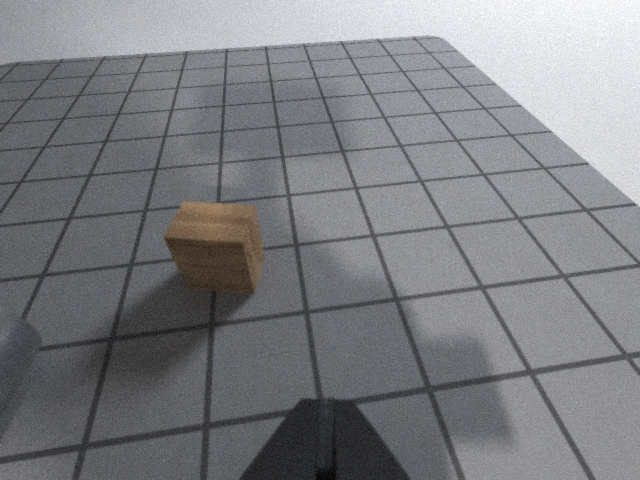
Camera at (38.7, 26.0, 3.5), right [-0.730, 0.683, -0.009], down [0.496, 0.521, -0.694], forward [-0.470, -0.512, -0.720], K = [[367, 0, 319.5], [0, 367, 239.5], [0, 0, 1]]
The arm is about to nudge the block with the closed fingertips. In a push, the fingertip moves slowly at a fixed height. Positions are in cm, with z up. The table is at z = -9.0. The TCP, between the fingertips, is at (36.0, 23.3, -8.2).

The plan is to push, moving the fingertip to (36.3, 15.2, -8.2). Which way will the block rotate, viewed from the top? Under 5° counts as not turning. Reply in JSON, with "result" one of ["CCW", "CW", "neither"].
{"result": "CW"}
